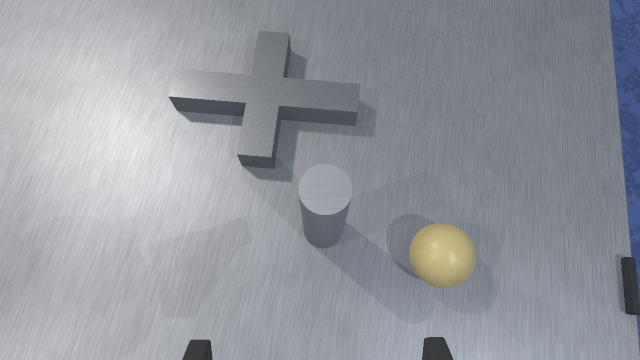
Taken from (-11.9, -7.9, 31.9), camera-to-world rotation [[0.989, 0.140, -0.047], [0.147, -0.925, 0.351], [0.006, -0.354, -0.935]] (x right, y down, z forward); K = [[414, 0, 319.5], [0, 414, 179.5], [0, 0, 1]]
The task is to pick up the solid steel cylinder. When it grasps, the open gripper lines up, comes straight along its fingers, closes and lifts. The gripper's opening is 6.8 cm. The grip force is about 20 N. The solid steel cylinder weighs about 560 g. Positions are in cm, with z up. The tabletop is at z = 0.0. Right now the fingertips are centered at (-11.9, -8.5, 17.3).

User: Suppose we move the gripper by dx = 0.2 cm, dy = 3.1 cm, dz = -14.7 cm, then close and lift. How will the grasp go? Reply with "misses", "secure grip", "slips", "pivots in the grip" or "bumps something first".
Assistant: misses

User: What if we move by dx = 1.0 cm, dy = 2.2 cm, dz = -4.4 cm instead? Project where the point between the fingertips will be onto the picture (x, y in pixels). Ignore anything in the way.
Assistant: (348, 302)

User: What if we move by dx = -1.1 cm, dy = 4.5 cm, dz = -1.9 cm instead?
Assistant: (306, 231)

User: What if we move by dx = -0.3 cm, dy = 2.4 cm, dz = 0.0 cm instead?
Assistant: (318, 280)

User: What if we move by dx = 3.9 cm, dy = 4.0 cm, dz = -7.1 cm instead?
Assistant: (403, 279)

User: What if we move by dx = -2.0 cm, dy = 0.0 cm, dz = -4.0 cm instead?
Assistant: (269, 344)

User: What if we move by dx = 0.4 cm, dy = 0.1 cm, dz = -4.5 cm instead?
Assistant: (326, 350)
